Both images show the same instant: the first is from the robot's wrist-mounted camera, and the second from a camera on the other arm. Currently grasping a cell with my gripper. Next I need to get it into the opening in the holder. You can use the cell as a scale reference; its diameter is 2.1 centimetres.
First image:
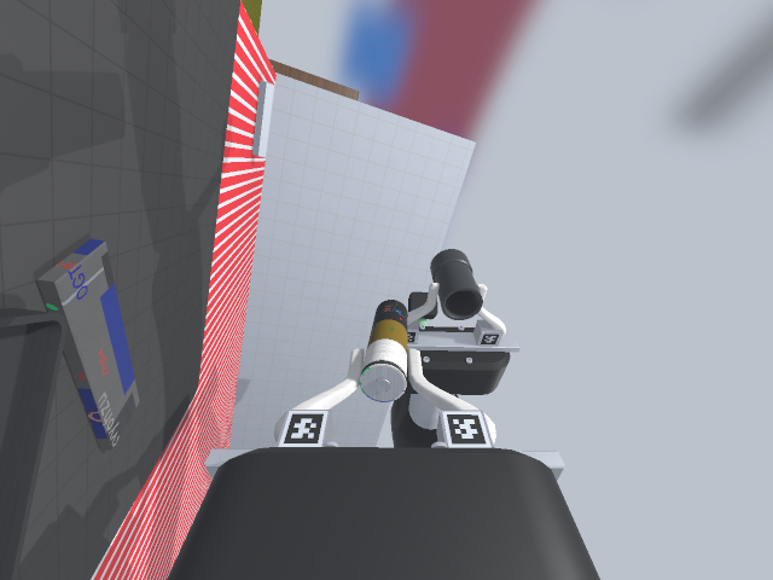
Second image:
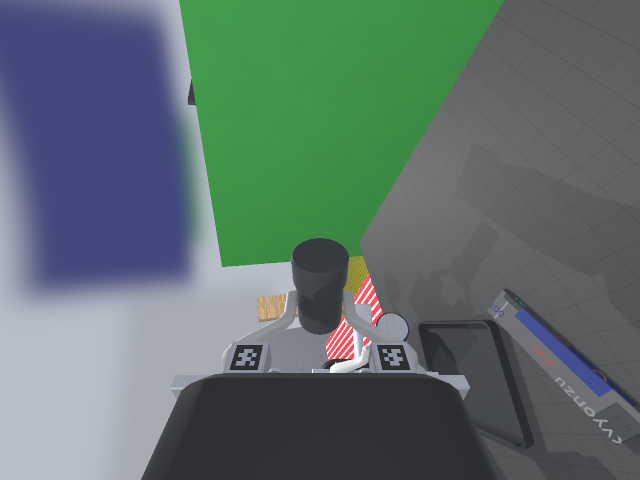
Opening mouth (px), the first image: [462, 304]
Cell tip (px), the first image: [391, 314]
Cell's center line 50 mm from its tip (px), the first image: [386, 358]
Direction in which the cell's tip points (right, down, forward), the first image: [0.07, -0.37, 0.93]
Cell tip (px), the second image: [392, 327]
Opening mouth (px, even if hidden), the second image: [320, 315]
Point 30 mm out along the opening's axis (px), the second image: [320, 342]
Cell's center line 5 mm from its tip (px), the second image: [391, 330]
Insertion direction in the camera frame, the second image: [0.00, -0.80, -0.59]
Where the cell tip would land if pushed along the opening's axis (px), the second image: [394, 320]
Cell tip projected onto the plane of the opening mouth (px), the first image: [391, 307]
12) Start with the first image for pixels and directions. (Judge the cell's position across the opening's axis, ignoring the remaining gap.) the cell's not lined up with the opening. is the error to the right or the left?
to the left
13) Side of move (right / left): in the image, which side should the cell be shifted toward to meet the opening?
Right
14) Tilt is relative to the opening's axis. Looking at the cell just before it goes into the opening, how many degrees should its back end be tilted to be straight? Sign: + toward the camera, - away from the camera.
-14°
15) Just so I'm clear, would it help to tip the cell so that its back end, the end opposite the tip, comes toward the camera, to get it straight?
No
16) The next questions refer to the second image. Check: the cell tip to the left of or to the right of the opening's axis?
Right
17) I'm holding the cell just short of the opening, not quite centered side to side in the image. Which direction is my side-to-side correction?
Leftward.
